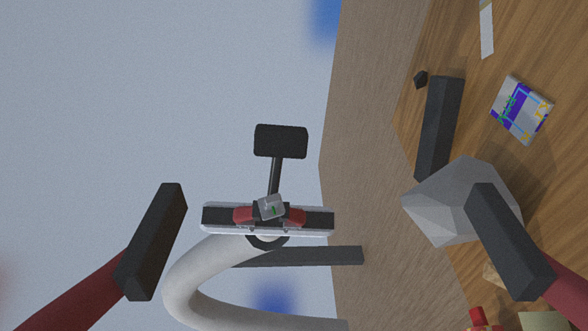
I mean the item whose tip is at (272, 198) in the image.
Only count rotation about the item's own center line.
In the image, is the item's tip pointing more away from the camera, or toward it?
Toward
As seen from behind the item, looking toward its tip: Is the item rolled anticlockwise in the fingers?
No
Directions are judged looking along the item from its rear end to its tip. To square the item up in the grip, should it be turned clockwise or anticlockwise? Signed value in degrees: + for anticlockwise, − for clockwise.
+19
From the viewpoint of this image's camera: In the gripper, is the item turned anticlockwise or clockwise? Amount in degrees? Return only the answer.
Anticlockwise, 19°
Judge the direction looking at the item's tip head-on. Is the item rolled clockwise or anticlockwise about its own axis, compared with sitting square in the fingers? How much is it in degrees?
Anticlockwise, 19°
